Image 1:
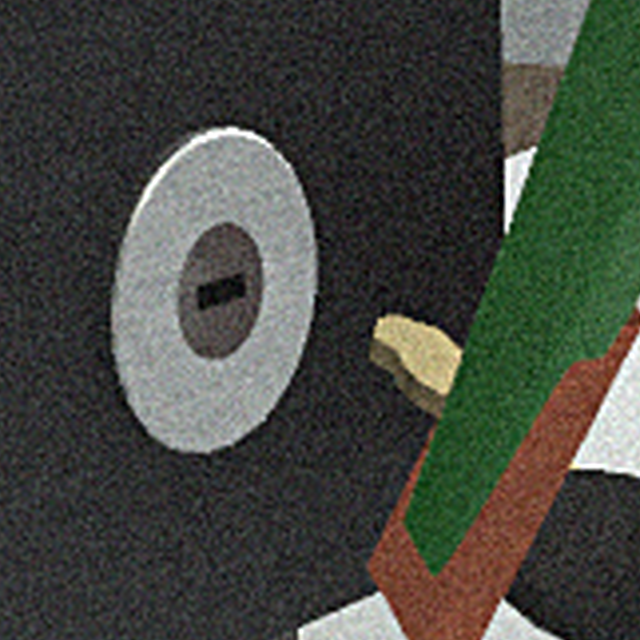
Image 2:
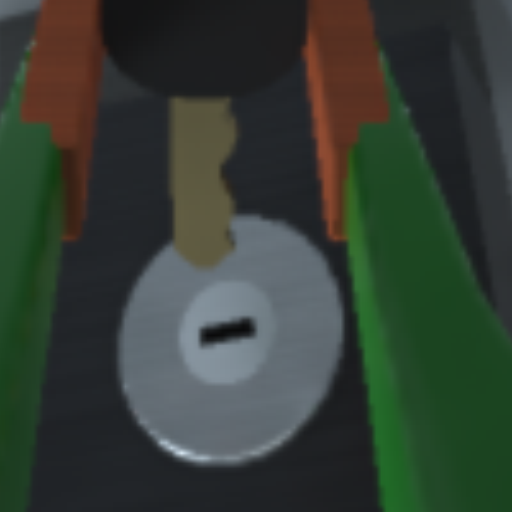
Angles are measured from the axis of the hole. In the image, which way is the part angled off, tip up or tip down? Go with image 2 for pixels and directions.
Tip down
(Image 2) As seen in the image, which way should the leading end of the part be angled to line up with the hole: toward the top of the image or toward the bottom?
top
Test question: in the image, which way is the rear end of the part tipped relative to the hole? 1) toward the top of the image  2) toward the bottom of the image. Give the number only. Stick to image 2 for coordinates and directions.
1
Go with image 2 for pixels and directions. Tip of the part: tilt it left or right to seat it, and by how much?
Right by 19.4°
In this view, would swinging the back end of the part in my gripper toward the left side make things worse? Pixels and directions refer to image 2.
No
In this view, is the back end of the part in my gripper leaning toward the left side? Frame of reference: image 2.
No
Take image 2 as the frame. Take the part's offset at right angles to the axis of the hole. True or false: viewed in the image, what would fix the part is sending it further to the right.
False
